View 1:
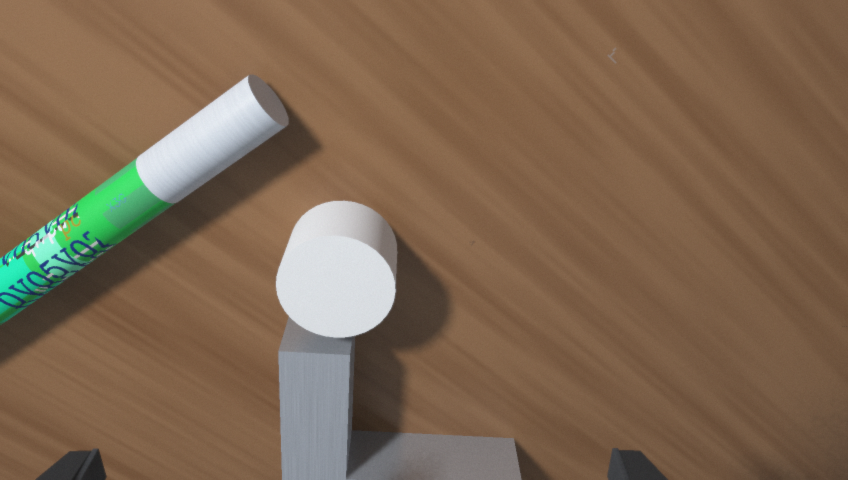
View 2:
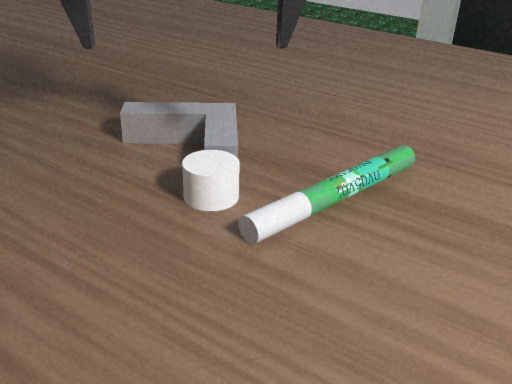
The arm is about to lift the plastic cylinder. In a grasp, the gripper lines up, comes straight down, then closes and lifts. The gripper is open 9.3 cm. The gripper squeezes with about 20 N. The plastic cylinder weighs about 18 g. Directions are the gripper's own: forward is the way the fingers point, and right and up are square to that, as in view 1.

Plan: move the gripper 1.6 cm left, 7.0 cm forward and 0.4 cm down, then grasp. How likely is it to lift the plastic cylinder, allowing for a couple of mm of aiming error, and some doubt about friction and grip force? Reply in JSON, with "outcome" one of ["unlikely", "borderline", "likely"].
{"outcome": "borderline"}

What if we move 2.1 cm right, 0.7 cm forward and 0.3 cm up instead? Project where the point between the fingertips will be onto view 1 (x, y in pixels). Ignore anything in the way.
(467, 420)

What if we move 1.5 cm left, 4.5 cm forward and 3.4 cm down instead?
(319, 426)

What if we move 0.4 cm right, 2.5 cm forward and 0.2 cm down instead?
(386, 380)

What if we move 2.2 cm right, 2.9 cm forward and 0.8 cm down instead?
(462, 390)

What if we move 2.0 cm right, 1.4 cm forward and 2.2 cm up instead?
(468, 322)

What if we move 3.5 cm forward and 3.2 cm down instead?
(372, 450)
